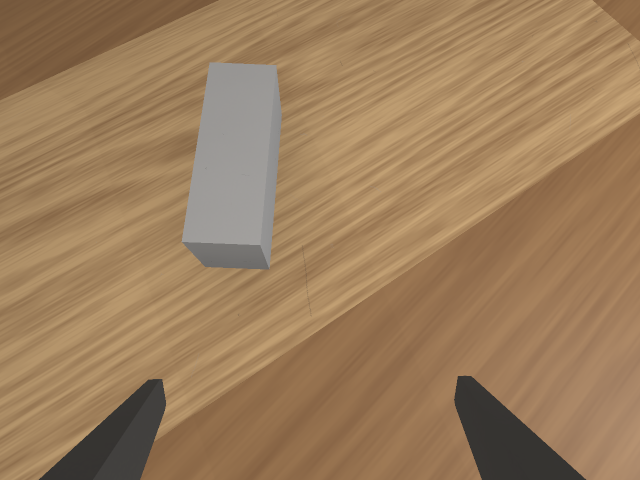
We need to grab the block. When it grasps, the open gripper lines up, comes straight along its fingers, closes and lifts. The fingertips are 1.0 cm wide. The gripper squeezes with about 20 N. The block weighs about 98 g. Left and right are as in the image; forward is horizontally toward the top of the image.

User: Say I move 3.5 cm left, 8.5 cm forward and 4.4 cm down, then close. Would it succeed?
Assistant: Yes.
